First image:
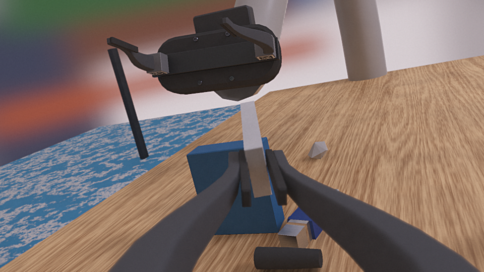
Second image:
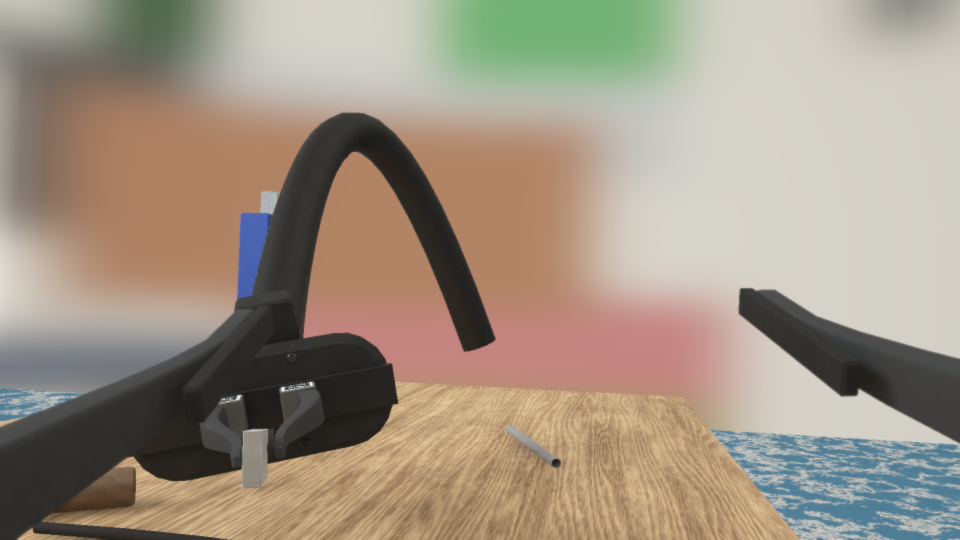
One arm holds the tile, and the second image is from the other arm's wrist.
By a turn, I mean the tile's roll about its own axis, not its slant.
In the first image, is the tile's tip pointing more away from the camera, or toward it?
Away
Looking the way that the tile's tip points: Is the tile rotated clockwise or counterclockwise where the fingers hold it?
Counterclockwise
